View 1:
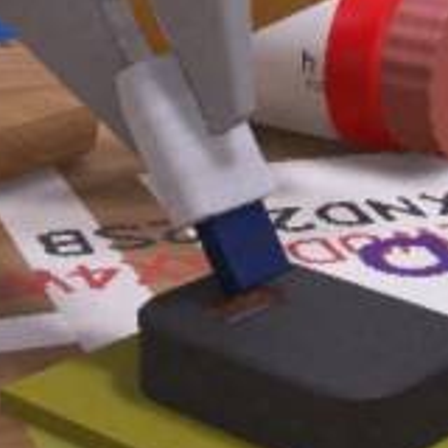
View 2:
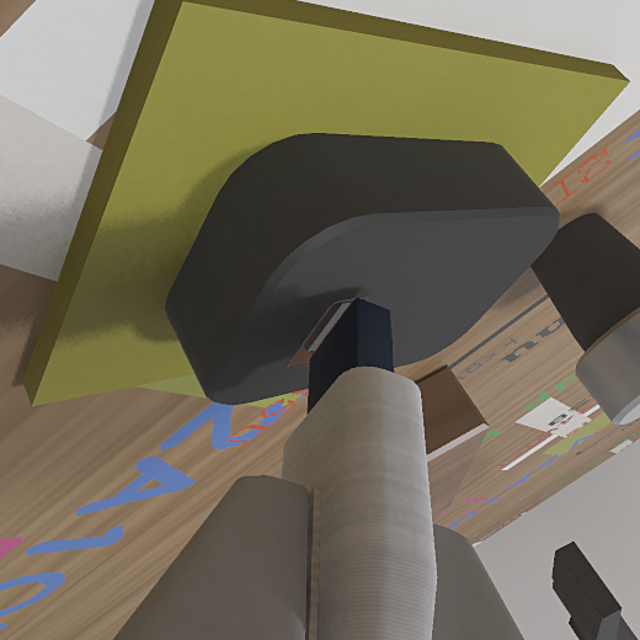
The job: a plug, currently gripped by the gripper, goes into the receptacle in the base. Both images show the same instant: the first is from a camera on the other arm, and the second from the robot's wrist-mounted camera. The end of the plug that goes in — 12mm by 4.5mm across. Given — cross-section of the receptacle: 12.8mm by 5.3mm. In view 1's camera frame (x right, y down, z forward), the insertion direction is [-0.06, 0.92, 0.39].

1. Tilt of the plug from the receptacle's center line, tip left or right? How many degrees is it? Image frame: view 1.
25° right

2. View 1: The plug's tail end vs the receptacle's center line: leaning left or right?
left

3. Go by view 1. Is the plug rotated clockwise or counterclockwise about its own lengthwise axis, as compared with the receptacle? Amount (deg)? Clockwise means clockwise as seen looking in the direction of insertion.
0°

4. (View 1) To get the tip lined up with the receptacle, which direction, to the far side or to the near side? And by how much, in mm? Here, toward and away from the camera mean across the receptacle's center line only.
3 mm to the near side

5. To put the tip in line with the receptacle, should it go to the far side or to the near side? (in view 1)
near side

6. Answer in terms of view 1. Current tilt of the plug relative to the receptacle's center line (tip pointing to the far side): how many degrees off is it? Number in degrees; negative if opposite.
-24
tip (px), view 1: [259, 283]
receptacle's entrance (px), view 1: [245, 306]
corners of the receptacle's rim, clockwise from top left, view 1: [203, 313], [260, 290], [285, 299], [229, 323]
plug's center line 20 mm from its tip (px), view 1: [206, 164]
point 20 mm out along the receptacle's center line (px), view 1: [246, 183]
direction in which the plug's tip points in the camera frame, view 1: [0.40, 0.91, 0.04]
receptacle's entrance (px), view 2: [325, 333]
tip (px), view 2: [348, 334]
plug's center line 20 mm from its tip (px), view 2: [348, 486]
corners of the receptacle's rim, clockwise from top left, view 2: [333, 303], [367, 298], [318, 361], [286, 367]
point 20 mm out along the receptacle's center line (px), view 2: [413, 478]
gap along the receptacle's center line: 3 mm
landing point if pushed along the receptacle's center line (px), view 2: [337, 316]
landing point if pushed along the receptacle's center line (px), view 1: [259, 299]

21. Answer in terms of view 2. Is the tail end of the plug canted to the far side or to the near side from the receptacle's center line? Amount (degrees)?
25° to the near side

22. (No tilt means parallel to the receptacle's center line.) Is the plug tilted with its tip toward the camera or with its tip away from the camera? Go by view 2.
It's tilted 25° with its tip away from the camera.
